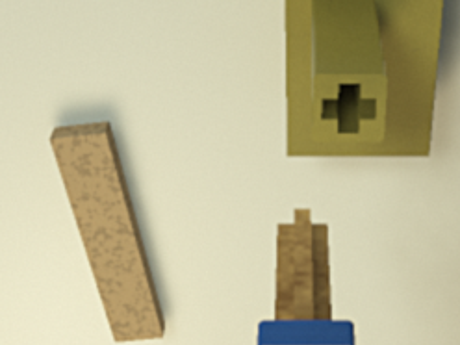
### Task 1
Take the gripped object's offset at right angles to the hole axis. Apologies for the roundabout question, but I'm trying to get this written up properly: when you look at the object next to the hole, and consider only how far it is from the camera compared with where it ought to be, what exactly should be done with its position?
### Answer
Move it closer to the camera

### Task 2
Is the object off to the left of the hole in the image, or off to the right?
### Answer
It's off to the left.

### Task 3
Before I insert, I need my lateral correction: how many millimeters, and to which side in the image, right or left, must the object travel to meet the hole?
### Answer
9 mm, right

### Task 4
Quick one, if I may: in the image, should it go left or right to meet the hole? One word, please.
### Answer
right
